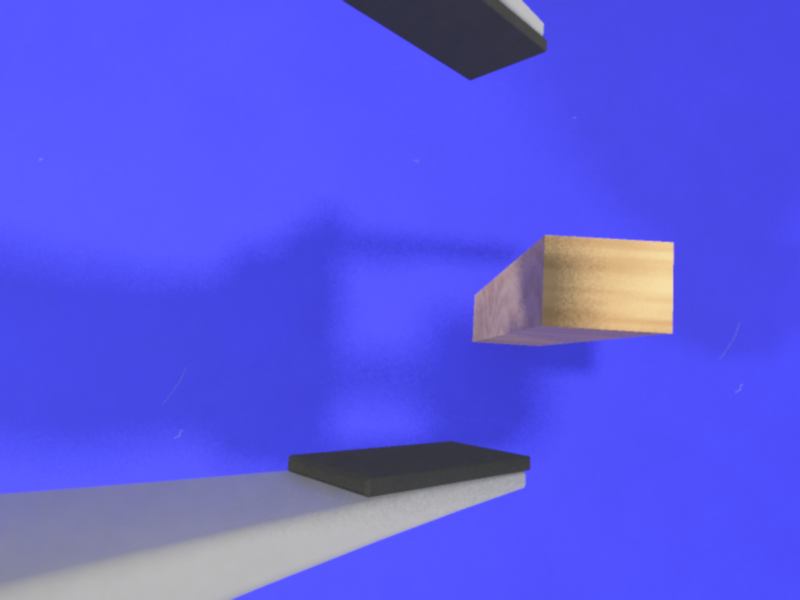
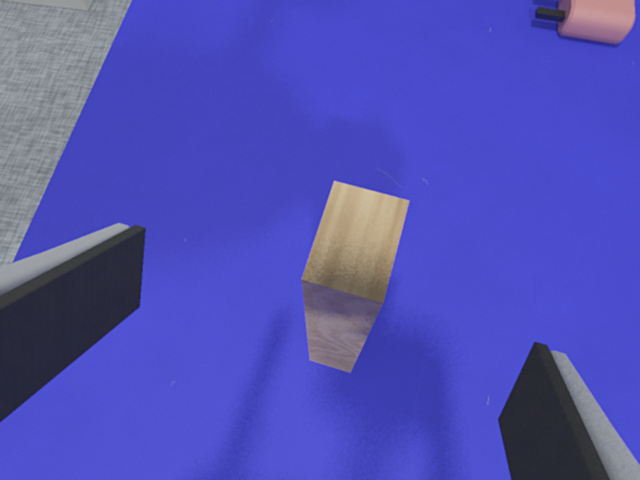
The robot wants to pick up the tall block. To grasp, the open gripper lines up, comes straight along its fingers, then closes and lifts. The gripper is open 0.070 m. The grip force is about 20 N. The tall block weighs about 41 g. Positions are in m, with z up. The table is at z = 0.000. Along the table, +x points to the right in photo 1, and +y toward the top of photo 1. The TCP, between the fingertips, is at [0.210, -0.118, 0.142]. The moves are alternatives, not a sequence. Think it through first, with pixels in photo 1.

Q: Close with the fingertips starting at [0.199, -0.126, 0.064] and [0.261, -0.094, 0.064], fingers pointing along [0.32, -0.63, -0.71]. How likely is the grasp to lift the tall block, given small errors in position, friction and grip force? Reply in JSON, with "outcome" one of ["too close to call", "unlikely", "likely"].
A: Open fingertips: [420, 321] and [613, 222]
Their height above the table: 0.064 m
Way in: clear.
The fingers overlap it by 0.011 m from their tips.
They only catch its edge, so the first finger pushes it aside.
Answer: {"outcome": "unlikely"}

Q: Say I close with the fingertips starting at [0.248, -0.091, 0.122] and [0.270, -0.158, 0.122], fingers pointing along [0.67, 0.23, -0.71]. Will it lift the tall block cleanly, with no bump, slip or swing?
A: Open fingertips: [651, 149] and [773, 454]
Their height above the table: 0.122 m
Way in: clear.
The fingers overlap it by 0.006 m from their tips.
They meet a corner or a slope.
That's too steep for friction to hold.
Answer: No.

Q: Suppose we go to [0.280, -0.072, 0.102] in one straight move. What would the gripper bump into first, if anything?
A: Path of the gripper's tip: [498, 251] to [738, 104]
Height above the table: 0.142 m to 0.102 m
After 0.045 m, a finger hits the tall block at [587, 326].
Answer: The tall block

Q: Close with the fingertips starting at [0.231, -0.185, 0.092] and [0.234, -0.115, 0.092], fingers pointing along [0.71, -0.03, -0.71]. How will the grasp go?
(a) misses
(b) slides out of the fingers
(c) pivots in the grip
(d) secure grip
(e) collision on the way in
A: Open fingertips: [551, 543] and [555, 274]
Their height above the table: 0.092 m
Way in: a finger hits the tall block at [538, 257].
Answer: e

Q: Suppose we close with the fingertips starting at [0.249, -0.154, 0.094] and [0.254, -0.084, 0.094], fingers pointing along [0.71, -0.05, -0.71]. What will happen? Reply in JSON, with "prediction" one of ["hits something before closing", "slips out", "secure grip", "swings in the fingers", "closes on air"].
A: Open fingertips: [621, 424] and [627, 162]
Their height above the table: 0.094 m
Way in: clear.
The fingers overlap it by 0.038 m from their tips.
Width at the pads: 0.020 m
Once gripped, the pads press on it head-on.
Weight: about 41 g
Center of mass: [541, 308]
The pads can hold that.
Answer: {"prediction": "secure grip"}

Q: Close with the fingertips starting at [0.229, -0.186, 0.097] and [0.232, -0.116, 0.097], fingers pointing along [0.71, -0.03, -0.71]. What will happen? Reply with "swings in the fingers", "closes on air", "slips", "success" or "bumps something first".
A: Open fingertips: [549, 555] and [553, 276]
Their height above the table: 0.097 m
Way in: a finger hits the tall block at [541, 260].
Answer: bumps something first

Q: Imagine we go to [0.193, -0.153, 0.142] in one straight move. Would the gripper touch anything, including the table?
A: Path of the gripper's tip: [498, 251] to [407, 448]
Height above the table: 0.142 m to 0.142 m
Nothing is in the way.
Answer: No

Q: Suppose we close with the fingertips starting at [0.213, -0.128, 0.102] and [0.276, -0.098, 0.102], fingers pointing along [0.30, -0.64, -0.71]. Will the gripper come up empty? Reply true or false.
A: Open fingertips: [483, 318] and [731, 204]
Their height above the table: 0.102 m
Way in: clear.
The fingers overlap it by 0.020 m from their tips.
They only catch its edge, so the first finger pushes it aside.
Answer: true
